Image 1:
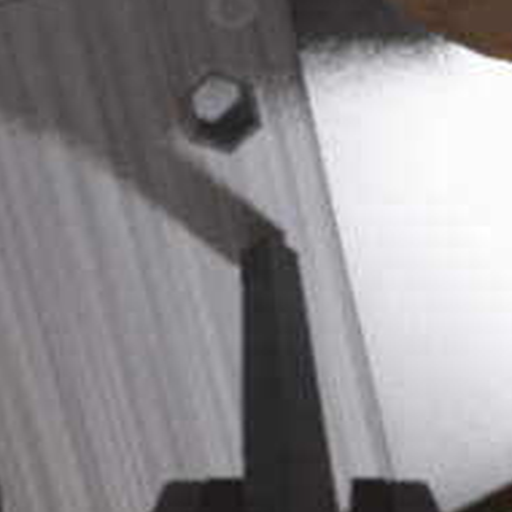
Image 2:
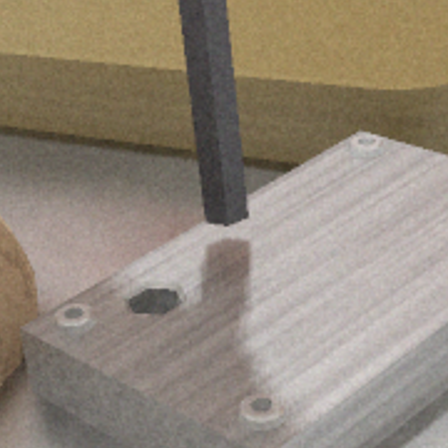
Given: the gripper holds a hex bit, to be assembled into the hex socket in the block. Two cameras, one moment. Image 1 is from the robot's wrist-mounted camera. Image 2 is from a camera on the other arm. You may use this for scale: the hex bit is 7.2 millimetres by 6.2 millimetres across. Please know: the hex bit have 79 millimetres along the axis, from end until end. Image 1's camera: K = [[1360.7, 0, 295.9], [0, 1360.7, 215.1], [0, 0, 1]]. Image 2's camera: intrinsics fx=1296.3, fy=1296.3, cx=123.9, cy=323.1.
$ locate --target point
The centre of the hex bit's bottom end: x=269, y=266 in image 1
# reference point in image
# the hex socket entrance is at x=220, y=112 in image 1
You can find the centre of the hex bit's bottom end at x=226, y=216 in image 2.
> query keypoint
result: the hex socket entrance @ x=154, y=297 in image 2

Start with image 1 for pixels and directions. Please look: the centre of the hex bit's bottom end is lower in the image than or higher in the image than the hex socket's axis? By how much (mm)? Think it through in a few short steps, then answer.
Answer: Tip at x=269, y=266, hex socket at x=220, y=112
Gap along the axis ≈ 4.5 mm
Pushed straight in, it lands at x=269, y=255
Its miss has a component of 142.4 px down in the image
Scale that way ≈ 8.8 px/mm
Offset = 142.4 / 8.8 = 16.2 mm
Answer: lower, 16.2 mm
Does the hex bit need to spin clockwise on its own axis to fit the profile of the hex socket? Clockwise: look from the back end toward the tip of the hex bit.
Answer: no
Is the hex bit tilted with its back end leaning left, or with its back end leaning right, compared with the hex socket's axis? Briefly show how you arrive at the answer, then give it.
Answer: Tip at x=269, y=266
50 mm back along its center line: x=284, y=454
If it were straight, that would be at x=256, y=456
The difference has a component of 28.2 px right
At about 13.62 px/mm, that's 28.2 / 13.62 = 2.1 mm
Its back end leans asin(2.1 / 50) = 2° that way, so its tip points left
Answer: right
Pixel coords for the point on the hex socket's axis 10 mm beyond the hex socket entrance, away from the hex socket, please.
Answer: x=215, y=129
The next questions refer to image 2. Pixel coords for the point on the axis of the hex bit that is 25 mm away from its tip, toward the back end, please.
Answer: x=207, y=51
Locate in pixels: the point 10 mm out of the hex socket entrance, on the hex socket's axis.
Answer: x=146, y=234
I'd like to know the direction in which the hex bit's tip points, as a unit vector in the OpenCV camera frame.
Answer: [0.14, 0.85, 0.50]
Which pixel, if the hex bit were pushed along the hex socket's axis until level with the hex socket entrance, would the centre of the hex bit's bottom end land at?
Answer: x=229, y=244
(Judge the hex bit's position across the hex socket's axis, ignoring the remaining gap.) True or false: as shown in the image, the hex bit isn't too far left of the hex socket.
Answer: True
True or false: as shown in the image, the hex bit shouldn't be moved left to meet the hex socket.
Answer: False
